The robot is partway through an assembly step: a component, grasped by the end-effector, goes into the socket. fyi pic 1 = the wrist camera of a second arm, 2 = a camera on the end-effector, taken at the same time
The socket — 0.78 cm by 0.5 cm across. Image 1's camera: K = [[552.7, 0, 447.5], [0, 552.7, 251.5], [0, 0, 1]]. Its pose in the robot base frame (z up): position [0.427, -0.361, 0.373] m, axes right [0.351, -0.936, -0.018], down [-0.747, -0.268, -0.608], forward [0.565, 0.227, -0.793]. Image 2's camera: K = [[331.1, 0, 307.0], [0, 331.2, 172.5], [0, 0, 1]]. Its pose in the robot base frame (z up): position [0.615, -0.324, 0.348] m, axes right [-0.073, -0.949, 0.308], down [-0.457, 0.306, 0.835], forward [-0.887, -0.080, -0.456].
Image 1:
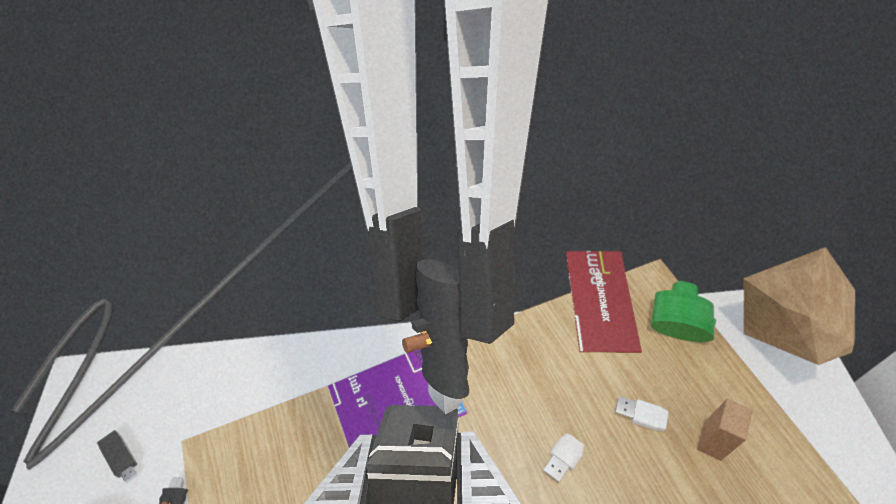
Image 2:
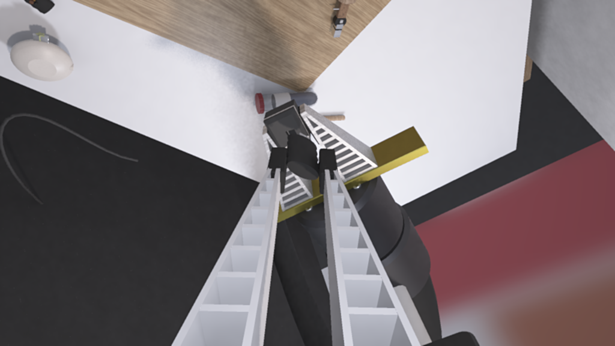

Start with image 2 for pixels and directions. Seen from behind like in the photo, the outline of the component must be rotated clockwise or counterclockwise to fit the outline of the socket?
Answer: clockwise
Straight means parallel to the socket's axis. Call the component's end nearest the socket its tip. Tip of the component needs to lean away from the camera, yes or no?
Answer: Yes
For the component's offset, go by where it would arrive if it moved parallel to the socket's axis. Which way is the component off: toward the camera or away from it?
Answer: Toward the camera, 3.0 mm.
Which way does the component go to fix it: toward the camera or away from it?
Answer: Away from the camera, 3.0 mm.
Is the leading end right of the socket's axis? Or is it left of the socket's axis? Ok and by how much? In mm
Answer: Right, 5.1 mm
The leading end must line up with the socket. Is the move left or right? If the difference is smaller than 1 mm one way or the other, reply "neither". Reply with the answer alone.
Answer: Left
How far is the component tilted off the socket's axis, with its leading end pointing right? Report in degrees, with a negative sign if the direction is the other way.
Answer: -1
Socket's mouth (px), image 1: (421, 434)
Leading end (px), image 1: (446, 405)
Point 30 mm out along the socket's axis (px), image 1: (414, 314)
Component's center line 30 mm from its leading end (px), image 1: (440, 282)
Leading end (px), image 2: (302, 137)
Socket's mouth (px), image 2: (292, 135)
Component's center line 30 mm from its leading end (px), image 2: (302, 167)
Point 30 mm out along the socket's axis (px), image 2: (290, 163)
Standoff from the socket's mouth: 7.6 mm
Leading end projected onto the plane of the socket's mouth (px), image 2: (302, 131)
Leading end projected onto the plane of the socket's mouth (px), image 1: (447, 434)
